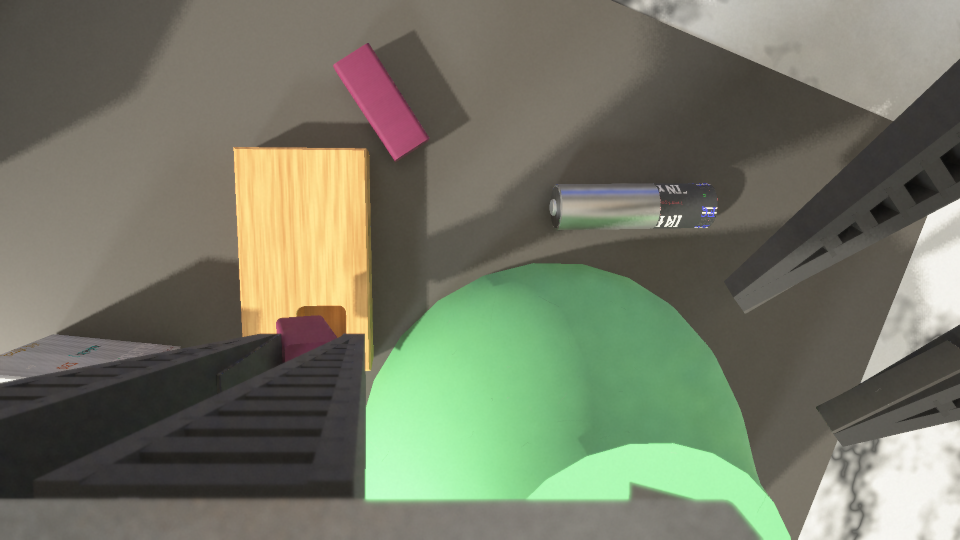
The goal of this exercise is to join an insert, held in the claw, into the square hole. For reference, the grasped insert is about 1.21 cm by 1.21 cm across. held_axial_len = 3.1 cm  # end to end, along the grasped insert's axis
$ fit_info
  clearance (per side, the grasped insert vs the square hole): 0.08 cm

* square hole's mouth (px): (322,329)
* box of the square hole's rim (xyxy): [296, 305, 347, 353]
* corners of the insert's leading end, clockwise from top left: (275,318), (323,314), (325,359), (277,363)
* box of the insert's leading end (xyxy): [275, 314, 325, 363]
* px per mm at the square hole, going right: 3.5

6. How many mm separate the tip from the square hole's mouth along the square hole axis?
Unclear from nearly end-on: probably 6 to 25 mm. A look from the side would help.
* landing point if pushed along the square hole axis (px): (309,327)
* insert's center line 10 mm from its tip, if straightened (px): (294,348)

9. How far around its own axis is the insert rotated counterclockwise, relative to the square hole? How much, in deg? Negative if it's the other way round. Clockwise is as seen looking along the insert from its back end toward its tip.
0.0

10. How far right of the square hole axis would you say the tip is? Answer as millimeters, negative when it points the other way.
-4

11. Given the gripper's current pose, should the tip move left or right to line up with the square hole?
right

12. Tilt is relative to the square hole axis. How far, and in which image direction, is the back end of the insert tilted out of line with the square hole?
14.4° to the right

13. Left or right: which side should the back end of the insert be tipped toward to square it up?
Left
